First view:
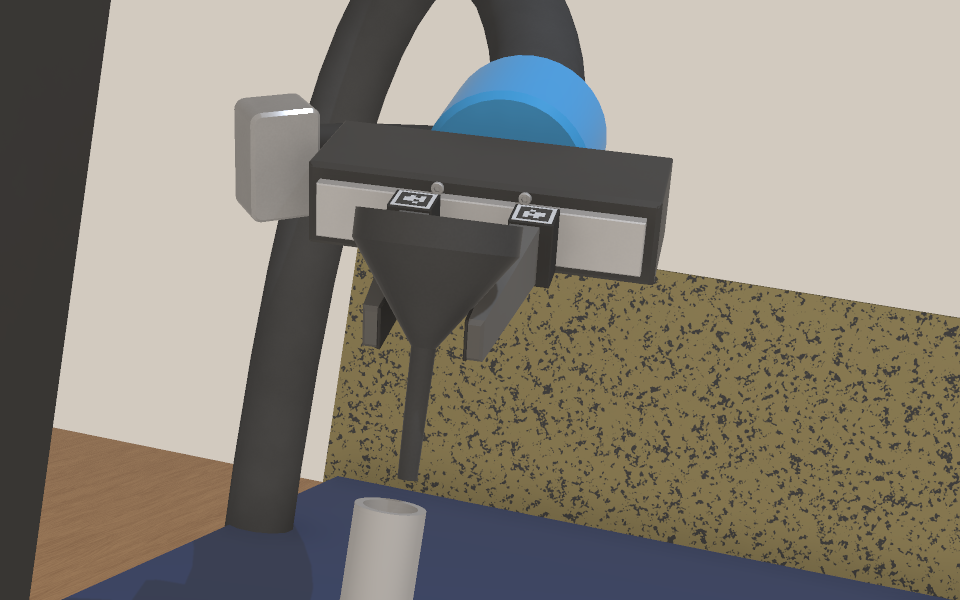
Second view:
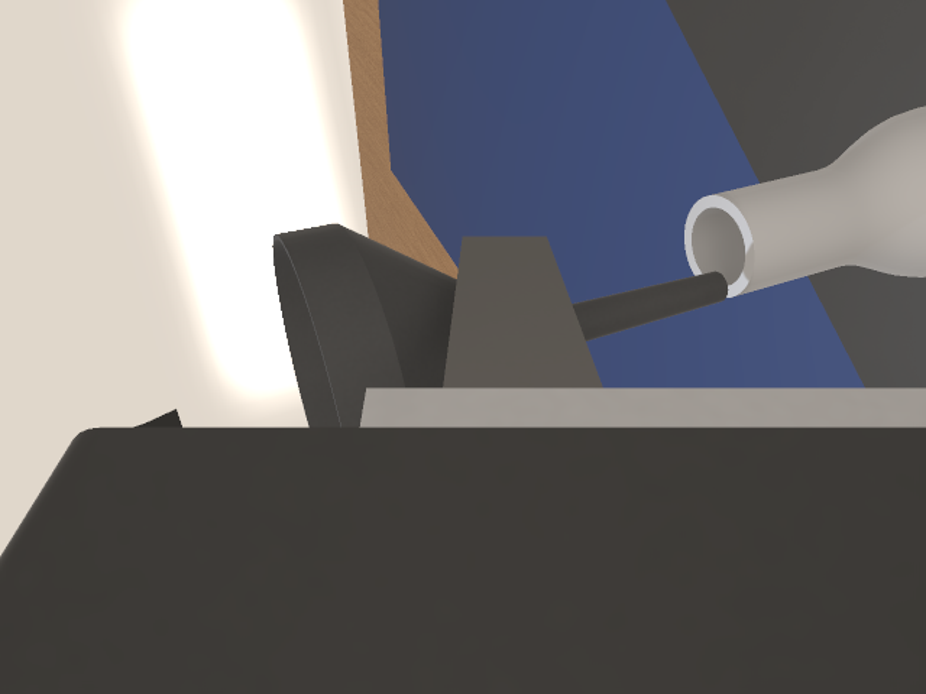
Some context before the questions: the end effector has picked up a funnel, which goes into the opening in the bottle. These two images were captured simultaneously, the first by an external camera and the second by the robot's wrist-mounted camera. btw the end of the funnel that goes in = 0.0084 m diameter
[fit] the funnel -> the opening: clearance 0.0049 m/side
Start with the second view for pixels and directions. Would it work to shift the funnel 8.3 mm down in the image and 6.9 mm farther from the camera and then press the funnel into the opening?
Not yet. That move goes the wrong way. Shift the funnel 8.3 mm up in the image and 6.9 mm farther from the camera. Then slide it straight in.
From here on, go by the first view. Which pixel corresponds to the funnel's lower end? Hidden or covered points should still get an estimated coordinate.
(407, 479)
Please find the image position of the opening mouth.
(390, 506)
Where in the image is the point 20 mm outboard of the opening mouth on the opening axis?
(399, 446)
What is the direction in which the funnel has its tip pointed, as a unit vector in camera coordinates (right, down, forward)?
[-0.12, 0.99, 0.04]
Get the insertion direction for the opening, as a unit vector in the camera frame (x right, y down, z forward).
[-0.15, 0.99, 0.06]
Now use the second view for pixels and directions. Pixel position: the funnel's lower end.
(717, 286)
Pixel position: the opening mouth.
(717, 247)
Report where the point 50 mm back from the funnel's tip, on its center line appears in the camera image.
(506, 341)
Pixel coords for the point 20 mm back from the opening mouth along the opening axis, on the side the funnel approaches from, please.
(641, 266)
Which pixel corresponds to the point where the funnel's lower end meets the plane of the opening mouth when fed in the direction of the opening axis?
(746, 278)
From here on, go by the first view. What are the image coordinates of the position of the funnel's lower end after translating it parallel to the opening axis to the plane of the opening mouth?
(403, 501)
